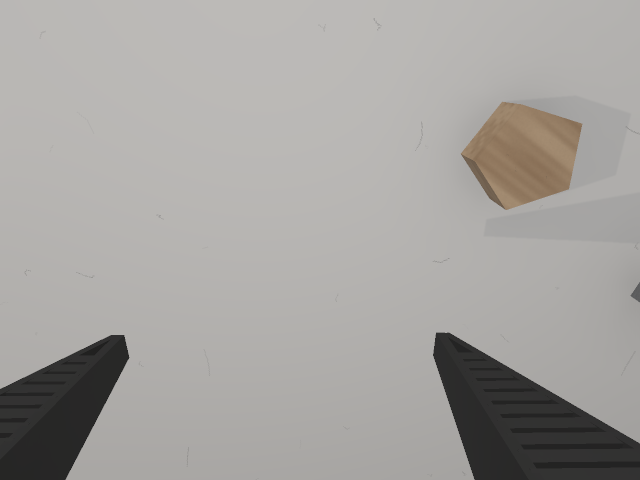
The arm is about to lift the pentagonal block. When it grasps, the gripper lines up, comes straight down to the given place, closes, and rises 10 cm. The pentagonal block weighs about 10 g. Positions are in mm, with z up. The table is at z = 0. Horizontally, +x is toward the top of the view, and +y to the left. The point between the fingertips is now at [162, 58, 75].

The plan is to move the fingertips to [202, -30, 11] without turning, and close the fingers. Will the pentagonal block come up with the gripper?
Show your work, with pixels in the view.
Open fingertips: [406, 158] and [624, 157]
Their height above the table: 11 mm
Way in: clear.
The fingers overlap it by 5 mm from their tips.
Width at the pads: 37 mm
Once gripped, the pads press on it head-on.
Weight: about 10 g
Center of mass: [520, 155], 2 mm horizontally from the middle of where it's gripped
The pads can hold that.
Answer: Yes.
